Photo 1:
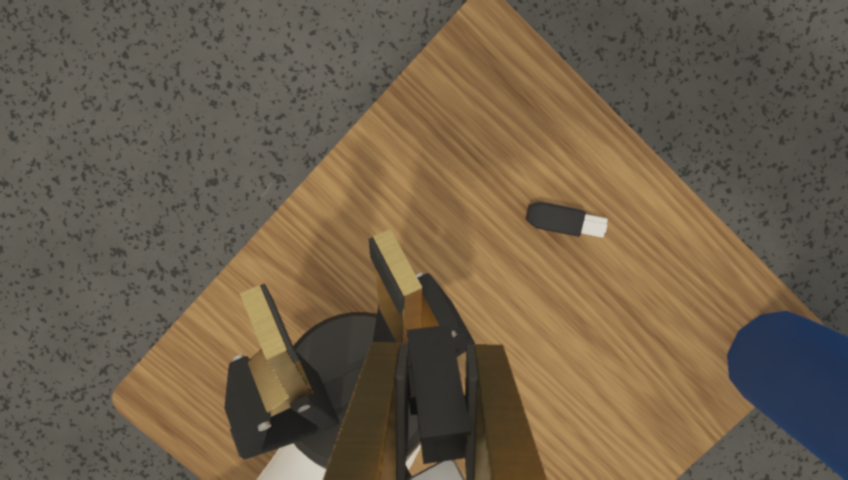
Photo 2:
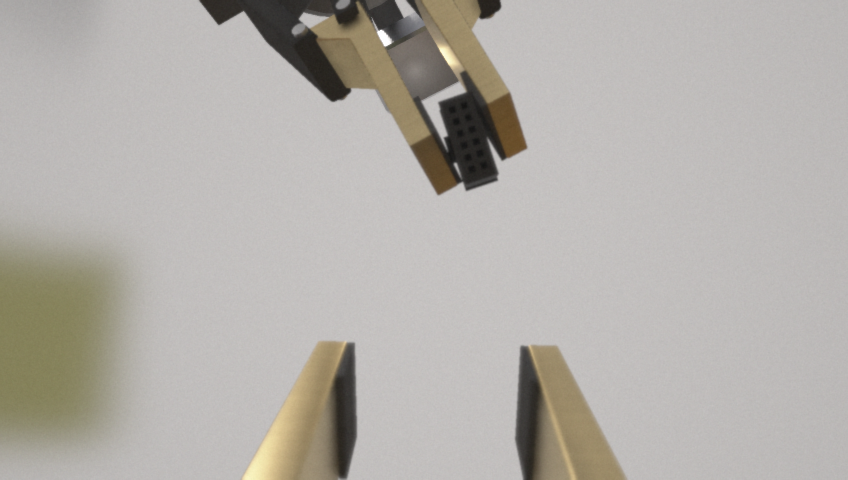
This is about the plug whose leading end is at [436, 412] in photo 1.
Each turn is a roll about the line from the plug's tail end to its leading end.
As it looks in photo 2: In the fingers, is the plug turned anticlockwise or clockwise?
clockwise
